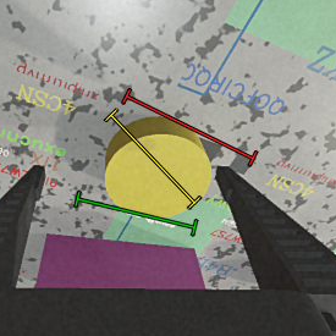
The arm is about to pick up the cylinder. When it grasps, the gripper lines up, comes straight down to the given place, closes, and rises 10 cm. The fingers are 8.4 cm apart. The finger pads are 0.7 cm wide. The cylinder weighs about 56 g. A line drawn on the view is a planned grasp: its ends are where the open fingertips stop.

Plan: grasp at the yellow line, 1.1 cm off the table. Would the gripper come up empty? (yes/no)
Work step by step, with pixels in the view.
Open fingertips: (111, 115) and (194, 202)
Way in: clear.
The fingers overlap it by 1.0 cm from their tips.
Width at the pads: 6.0 cm
Once gripped, the pads press on it head-on.
Weight: about 56 g
Center of mass: (155, 169), 0.4 cm horizontally from the middle of where it's gripped
The pads can hold that.
Answer: no
